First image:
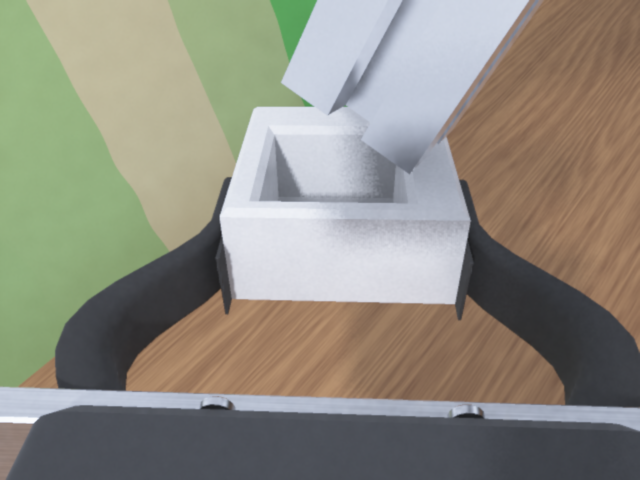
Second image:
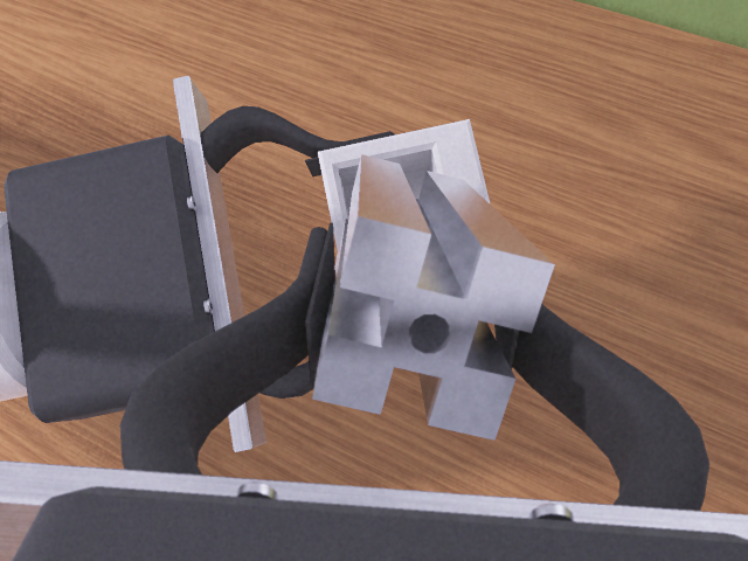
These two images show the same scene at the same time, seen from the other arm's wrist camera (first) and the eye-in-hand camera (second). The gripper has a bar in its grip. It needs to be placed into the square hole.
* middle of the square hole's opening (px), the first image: (334, 160)
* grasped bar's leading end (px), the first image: (373, 108)
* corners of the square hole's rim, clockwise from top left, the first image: (273, 128), (398, 129), (409, 198), (257, 197)
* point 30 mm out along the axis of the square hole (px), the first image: (335, 20)
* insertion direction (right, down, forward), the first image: [0.02, 0.79, 0.61]
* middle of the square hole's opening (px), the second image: (394, 203)
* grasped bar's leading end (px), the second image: (399, 217)
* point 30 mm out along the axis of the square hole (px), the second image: (393, 171)
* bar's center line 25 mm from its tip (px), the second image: (404, 236)
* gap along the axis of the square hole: 12.5 mm
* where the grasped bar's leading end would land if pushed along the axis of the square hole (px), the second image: (399, 228)
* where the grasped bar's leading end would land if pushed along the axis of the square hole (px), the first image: (371, 160)
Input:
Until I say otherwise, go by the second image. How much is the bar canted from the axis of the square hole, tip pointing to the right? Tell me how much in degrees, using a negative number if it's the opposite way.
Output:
-3
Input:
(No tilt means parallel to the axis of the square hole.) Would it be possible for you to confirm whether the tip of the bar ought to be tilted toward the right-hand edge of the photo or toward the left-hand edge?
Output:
It ought to be tilted toward the right-hand edge.
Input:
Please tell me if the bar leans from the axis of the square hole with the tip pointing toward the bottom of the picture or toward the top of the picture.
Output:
up
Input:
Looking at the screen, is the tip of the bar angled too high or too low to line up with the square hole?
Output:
Too high
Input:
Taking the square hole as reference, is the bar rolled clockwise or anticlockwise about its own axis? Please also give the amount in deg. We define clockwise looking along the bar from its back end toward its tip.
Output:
clockwise, 26 degrees
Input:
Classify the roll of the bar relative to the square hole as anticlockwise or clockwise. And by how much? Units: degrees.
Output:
clockwise, 26 degrees
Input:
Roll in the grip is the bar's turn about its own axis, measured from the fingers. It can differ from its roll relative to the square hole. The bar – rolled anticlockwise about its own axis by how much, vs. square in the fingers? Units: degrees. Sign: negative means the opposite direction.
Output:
-12
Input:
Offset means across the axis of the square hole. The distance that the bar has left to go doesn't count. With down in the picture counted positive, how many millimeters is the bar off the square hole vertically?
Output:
8.0 mm
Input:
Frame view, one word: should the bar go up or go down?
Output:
up
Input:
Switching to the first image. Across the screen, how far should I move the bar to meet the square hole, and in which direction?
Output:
8.1 mm to the left
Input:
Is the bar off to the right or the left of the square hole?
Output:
It's off to the right.
